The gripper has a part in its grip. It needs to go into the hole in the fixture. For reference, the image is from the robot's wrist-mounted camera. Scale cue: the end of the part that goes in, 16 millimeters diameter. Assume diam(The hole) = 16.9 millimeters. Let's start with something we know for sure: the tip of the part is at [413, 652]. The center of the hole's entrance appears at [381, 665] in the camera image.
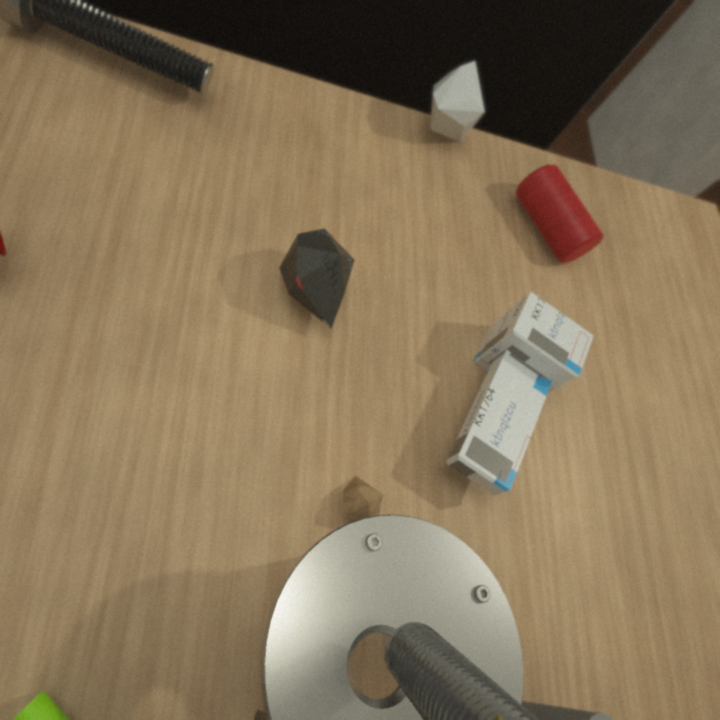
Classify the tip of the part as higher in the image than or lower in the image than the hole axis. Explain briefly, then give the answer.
Tip at [413, 652], hole at [381, 665]
Gap along the axis ≈ 14.8 mm
Pushed straight in, it lands at [391, 651]
Its miss has a component of 15.0 px up in the image
Scale that way ≈ 3.99 px/mm
Offset = 15.0 / 3.99 = 3.8 mm
Answer: higher
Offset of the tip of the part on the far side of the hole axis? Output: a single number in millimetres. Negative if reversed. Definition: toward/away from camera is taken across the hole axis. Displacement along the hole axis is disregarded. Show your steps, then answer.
Tip at [413, 652], hole at [381, 665]
Gap along the axis ≈ 14.8 mm
Pushed straight in, it lands at [391, 651]
Its miss has a component of 9.2 px farther from the camera
Scale that way ≈ 3.31 px/mm
Offset = 9.2 / 3.31 = 2.8 mm
Answer: 2.8
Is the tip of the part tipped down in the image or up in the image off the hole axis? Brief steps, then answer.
Tip at [413, 652]
30 mm back along its center line: [452, 695]
If it were straight, that would be at [470, 655]
The difference has a component of 41.6 px down in the image
At about 5.24 px/mm, that's 41.6 / 5.24 = 7.9 mm
Its tail end leans asin(7.9 / 30) = 15° that way, so its tip points up in the image
Answer: up
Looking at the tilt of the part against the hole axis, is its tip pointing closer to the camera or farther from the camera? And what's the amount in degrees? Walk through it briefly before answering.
Tip at [413, 652]
30 mm back along its center line: [452, 695]
If it were straight, that would be at [470, 655]
The difference has a component of 15.8 px closer to the camera
At about 4.15 px/mm, that's 15.8 / 4.15 = 3.8 mm
Its tail end leans asin(3.8 / 30) = 7° that way, so its tip points farther from the camera
Answer: farther, 7°
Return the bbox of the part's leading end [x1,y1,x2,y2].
[386, 623, 439, 682]
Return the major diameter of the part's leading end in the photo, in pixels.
59 px
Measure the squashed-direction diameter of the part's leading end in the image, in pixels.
53 px
